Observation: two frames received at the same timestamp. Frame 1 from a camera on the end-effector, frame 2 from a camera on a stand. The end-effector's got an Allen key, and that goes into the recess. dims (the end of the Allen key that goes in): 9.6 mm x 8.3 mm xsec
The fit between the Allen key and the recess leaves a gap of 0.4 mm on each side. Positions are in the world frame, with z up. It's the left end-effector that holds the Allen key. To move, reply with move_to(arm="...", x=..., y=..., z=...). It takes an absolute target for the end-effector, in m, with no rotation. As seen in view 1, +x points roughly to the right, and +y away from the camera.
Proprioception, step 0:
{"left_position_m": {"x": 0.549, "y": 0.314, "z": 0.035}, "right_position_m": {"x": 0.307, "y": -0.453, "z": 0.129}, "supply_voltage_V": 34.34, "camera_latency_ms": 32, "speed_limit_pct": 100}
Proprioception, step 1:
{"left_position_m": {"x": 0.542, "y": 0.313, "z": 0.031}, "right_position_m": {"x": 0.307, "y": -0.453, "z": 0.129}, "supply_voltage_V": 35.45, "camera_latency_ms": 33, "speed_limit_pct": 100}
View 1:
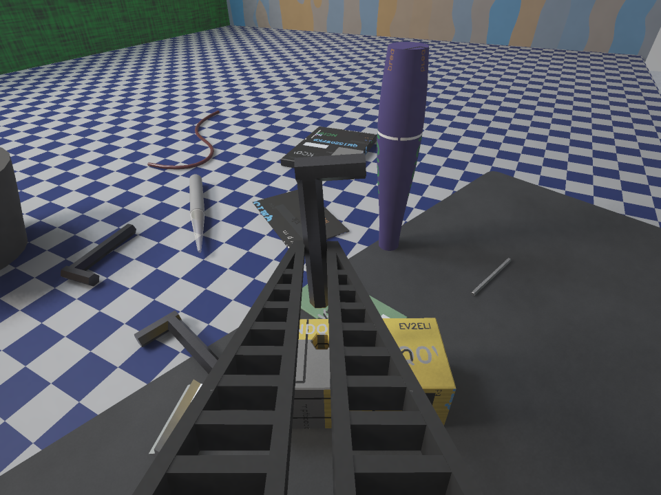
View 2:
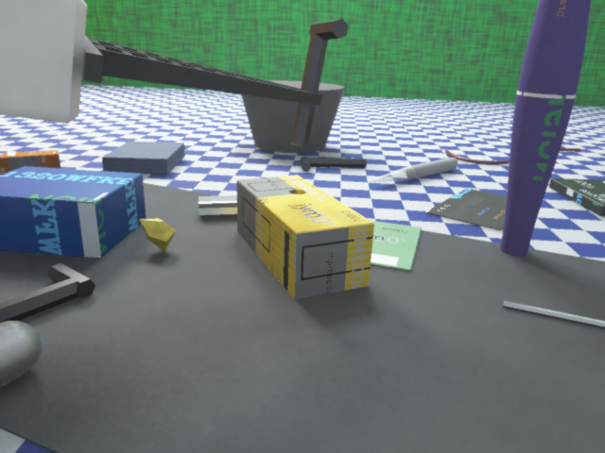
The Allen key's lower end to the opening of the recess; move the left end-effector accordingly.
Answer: move_to(arm="left", x=0.542, y=0.313, z=0.004)

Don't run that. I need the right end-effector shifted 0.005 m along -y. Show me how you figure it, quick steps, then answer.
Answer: Now at {"x": 0.307, "y": -0.453, "z": 0.129}
Move by {"x": 0.000, "y": -0.005, "z": 0.000}
x: 0.307 + 0.000 = 0.307
y: -0.453 - 0.005 = -0.458
z: 0.129 + 0.000 = 0.129
=> move_to(arm="right", x=0.307, y=-0.458, z=0.129)
